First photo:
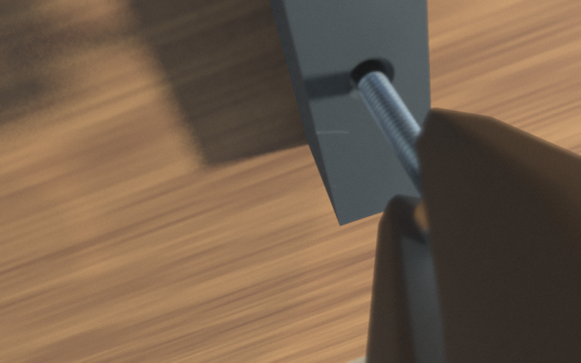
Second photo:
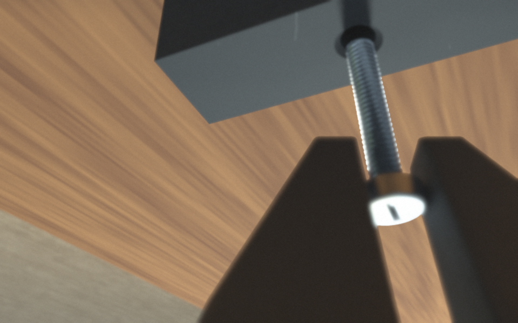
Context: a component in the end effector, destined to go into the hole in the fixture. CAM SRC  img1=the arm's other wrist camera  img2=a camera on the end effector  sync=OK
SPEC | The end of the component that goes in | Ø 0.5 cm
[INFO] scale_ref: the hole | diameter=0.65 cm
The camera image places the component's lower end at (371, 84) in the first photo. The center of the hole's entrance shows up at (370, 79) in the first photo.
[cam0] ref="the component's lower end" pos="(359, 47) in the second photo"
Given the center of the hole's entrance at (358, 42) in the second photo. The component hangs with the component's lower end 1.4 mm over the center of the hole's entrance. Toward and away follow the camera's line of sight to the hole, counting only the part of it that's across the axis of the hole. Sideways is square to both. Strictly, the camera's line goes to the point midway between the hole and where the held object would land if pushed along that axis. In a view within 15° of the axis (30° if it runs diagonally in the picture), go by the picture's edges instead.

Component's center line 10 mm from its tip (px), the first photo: (394, 119)
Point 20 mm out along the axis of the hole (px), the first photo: (415, 159)
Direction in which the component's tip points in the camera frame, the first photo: [-0.24, -0.67, 0.70]
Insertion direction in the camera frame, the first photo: [-0.24, -0.70, 0.68]
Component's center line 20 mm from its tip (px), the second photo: (378, 139)
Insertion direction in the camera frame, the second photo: [0.00, -0.84, 0.54]
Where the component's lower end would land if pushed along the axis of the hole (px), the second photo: (358, 42)
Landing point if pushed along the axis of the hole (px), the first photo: (369, 79)
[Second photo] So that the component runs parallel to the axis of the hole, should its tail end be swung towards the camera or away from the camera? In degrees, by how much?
0.7° towards
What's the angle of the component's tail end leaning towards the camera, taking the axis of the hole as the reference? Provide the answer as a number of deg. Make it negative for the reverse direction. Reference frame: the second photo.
-0.7
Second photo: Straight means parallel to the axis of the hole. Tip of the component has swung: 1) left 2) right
1
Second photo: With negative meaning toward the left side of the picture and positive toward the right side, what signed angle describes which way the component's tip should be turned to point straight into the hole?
+2.2°
